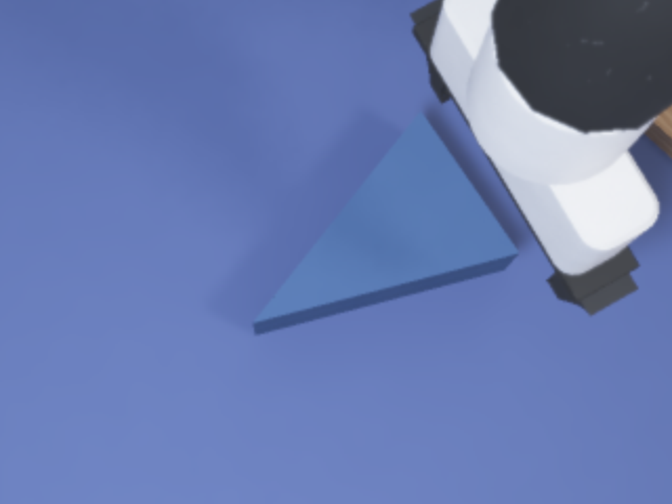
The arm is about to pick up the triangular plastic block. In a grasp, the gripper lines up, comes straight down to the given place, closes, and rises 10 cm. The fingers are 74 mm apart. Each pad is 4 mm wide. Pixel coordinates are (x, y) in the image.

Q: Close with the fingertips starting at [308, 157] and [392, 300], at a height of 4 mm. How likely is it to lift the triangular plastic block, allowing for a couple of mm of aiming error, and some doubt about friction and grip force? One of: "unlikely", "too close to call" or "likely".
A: too close to call
